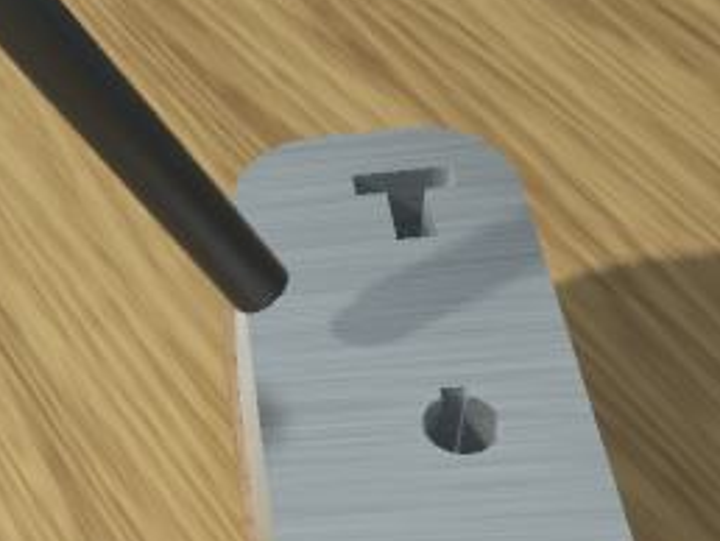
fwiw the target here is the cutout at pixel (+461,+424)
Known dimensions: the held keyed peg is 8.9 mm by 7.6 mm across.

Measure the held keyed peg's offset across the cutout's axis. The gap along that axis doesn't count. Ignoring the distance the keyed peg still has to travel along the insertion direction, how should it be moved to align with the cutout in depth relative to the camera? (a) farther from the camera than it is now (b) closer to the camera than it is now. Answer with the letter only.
b
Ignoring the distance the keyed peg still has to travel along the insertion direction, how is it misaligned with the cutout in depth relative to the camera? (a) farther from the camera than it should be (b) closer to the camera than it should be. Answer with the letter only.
a
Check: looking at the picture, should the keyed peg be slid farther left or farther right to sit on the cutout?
Farther right
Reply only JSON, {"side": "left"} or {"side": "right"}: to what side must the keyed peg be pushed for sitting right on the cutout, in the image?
{"side": "right"}
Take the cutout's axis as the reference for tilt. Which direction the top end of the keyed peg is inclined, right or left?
It is inclined to the left.
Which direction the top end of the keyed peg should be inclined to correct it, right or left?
It should be inclined to the right.
